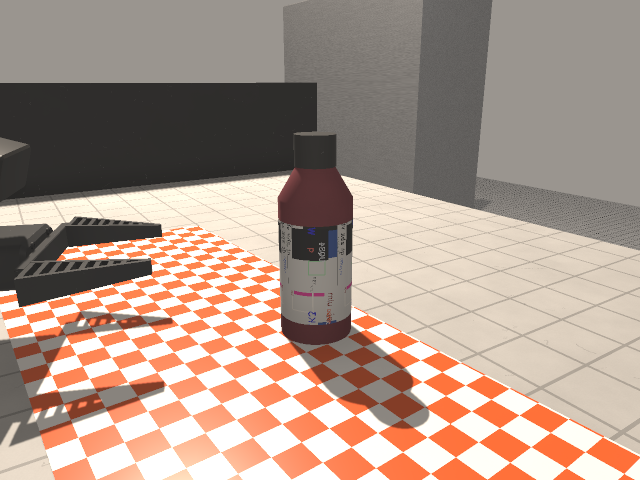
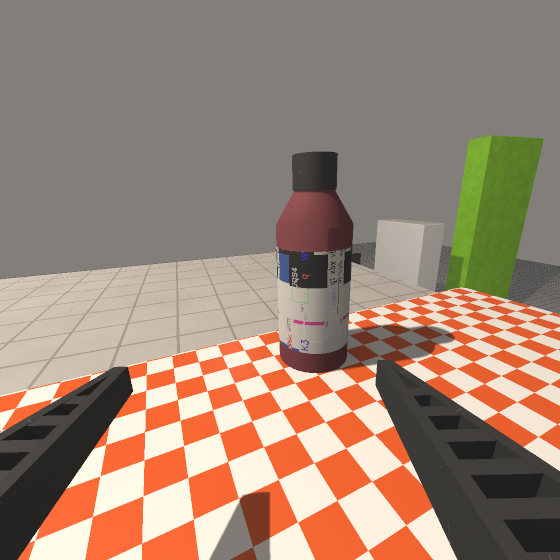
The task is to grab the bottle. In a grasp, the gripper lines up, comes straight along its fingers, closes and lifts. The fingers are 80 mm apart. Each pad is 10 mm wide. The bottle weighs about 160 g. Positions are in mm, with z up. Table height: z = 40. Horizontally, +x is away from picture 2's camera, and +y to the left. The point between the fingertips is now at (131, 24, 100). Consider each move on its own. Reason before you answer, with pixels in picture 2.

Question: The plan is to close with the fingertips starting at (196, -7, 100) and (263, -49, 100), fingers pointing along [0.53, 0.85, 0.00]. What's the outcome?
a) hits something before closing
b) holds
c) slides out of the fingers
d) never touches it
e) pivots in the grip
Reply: Open fingertips: (320, 301) and (362, 268)
Their height above the table: 60 mm
Way in: clear.
The fingers overlap it by 3 mm from their tips.
They meet a corner or a slope.
That's too steep for friction to hold.
Answer: c

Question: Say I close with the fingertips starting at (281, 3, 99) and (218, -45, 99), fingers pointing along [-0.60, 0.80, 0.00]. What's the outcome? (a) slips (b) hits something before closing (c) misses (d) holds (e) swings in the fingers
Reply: Open fingertips: (294, 264) and (376, 287)
Their height above the table: 59 mm
Way in: clear.
The fingers overlap it by 9 mm from their tips.
They meet a corner or a slope.
That's too steep for friction to hold.
Answer: a

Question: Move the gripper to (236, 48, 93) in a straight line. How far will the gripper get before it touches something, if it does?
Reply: Path of the gripper's tip: (253, 375) to (233, 291)
Height above the table: 60 mm to 53 mm
After 86 mm, a finger hits the bottle at (306, 290).
Answer: About 86 mm
